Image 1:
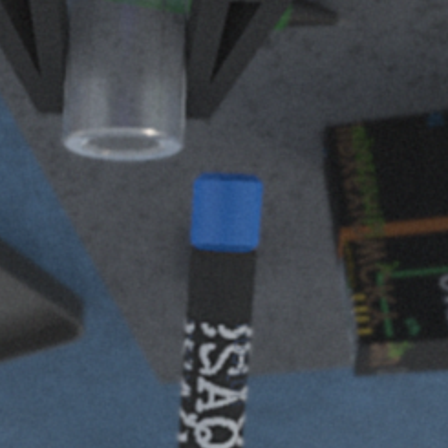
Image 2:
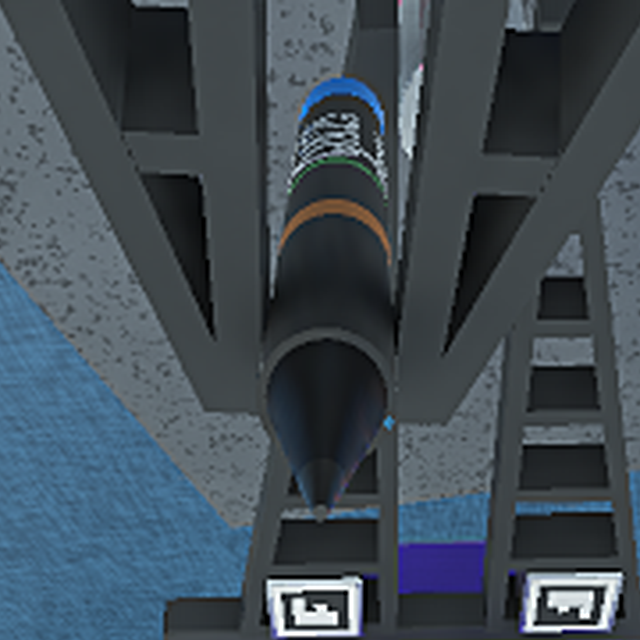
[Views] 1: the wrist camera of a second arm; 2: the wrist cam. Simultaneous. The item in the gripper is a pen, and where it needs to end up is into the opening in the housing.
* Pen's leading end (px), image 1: (228, 174)
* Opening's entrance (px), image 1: (123, 147)
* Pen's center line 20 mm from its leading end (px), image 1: (218, 317)
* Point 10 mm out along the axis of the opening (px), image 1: (120, 220)
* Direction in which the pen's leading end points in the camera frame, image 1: [0.04, -0.98, -0.17]
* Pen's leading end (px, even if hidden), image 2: (341, 121)
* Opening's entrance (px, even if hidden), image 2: (469, 119)
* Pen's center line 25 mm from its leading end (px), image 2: (338, 174)
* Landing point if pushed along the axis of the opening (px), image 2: (342, 110)
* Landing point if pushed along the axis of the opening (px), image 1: (229, 152)
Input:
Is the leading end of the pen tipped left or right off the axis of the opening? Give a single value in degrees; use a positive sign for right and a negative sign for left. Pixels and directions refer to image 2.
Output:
-1.0
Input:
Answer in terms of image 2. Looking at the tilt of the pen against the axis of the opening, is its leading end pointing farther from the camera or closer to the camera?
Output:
Farther
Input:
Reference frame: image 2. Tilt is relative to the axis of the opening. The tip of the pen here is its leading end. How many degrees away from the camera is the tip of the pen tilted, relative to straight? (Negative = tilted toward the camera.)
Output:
10.3°
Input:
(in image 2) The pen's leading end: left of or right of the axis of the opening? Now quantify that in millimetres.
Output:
15 mm left
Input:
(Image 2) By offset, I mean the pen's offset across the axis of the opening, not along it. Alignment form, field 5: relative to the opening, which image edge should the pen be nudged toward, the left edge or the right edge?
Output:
Right edge
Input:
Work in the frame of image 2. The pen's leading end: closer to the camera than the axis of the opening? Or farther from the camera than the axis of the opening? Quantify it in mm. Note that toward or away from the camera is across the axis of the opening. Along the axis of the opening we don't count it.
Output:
2 mm closer
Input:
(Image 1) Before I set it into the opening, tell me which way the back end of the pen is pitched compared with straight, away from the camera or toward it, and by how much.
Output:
Away from the camera by 10.3°
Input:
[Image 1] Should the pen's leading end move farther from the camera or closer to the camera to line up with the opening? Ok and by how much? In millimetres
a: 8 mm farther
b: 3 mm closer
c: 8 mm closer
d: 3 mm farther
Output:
b
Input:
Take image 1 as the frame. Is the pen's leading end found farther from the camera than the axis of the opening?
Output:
Yes
